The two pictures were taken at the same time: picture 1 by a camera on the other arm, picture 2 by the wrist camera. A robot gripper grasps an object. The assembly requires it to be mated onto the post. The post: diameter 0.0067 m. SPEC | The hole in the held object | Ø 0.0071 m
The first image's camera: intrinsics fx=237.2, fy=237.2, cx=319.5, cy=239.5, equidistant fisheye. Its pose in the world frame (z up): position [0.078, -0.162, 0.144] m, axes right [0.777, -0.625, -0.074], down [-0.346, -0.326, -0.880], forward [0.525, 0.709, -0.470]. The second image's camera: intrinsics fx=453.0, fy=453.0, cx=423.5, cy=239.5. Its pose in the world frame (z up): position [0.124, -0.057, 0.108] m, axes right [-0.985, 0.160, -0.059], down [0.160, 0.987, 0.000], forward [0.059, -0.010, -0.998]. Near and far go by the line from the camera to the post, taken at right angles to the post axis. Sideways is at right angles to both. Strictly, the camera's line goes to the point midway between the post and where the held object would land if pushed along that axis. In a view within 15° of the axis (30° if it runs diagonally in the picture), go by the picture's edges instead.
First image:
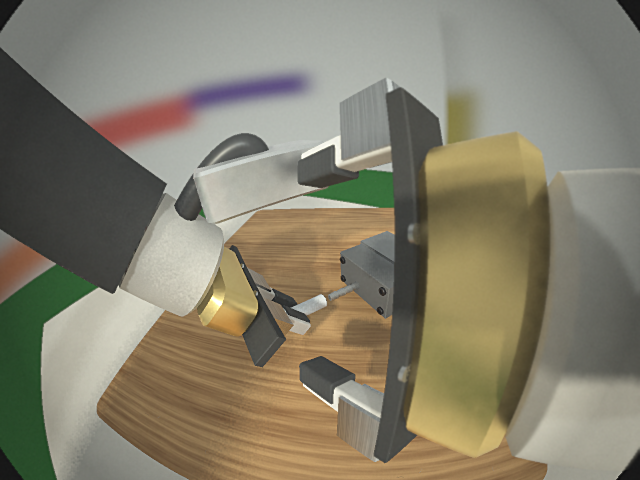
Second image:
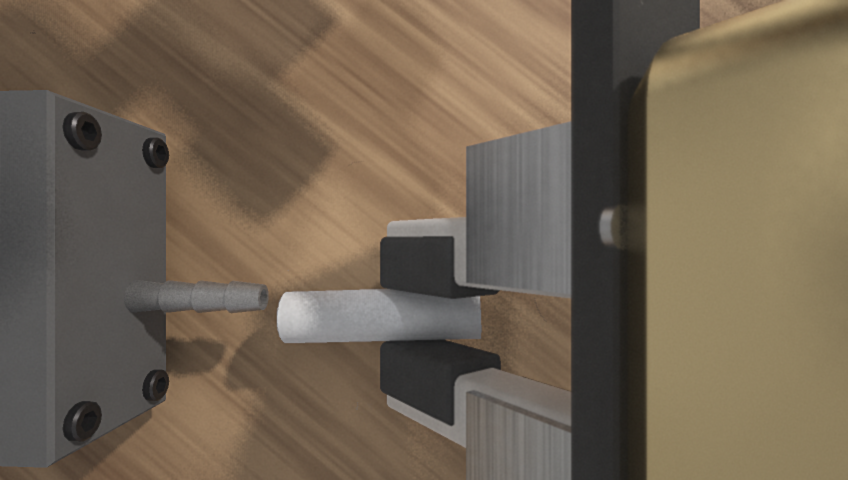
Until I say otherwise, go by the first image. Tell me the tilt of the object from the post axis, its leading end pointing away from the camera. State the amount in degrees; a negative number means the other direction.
1
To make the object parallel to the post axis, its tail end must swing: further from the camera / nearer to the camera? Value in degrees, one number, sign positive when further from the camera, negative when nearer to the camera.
1
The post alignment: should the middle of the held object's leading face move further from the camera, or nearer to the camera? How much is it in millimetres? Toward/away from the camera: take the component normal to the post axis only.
nearer, 7 mm
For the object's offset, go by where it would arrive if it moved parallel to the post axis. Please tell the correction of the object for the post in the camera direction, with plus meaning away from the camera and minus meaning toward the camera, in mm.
-7 mm
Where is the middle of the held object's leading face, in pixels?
x=323, y=300
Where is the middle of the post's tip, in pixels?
x=329, y=297
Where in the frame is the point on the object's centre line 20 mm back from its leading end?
x=302, y=310
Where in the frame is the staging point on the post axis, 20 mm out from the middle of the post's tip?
x=307, y=307
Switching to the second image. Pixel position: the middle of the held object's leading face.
x=285, y=317
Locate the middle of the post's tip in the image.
x=263, y=297
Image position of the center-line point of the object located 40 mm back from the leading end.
x=472, y=312
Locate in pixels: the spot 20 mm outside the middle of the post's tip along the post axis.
x=360, y=297
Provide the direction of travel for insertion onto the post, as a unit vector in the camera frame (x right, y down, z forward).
[-1.00, 0.00, 0.06]
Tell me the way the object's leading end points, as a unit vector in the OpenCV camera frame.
[-1.00, 0.04, 0.06]
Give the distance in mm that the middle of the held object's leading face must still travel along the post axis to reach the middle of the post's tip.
3 mm
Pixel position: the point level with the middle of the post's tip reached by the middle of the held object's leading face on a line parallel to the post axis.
x=272, y=317
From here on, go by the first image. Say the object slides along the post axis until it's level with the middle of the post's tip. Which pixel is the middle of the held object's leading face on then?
x=326, y=298
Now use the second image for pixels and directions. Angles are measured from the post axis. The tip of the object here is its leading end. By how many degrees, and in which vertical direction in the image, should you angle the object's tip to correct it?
2° up
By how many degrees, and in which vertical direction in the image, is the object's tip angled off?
2° down
